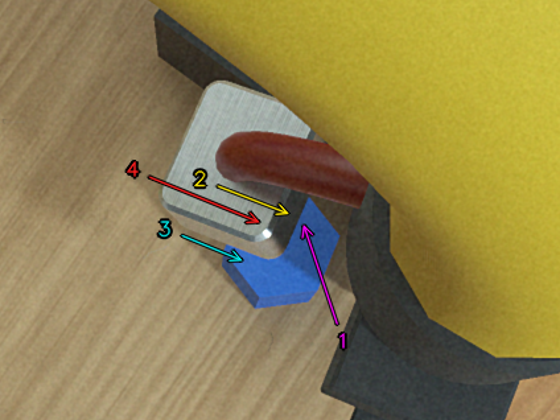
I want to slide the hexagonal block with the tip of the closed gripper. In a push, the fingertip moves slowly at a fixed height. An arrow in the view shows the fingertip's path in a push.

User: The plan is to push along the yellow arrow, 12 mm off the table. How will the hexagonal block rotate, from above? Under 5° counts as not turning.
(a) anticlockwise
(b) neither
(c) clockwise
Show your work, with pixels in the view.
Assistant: The push goes from [217, 186] to [287, 213].
In the view, it goes mostly right.
The center of mass is at [278, 251]. Projected to the push's height, it's at [276, 255].
The push's line passes above the center of mass.
Pushing right, above the center of mass, turns it clockwise.
Answer: c
